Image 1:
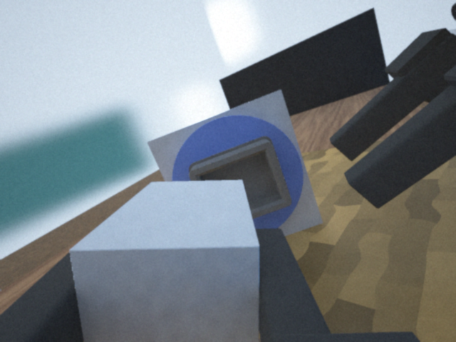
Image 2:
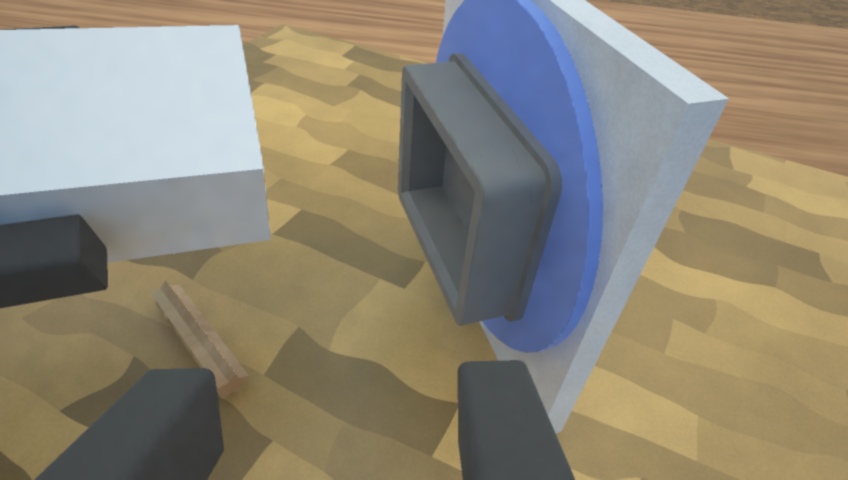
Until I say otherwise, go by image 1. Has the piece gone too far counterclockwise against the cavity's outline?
No
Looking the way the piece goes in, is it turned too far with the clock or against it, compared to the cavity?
With it
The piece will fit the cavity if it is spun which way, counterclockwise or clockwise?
counterclockwise
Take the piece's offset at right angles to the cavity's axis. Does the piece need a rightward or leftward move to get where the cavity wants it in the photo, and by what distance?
Rightward, 24.7 mm
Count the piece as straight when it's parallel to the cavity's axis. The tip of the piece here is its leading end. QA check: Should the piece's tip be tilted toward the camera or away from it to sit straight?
The tip should be tilted 2° toward the camera.
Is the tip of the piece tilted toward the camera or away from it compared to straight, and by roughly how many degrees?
Away from the camera, 2°
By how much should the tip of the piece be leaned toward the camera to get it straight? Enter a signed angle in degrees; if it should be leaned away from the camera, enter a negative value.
2°
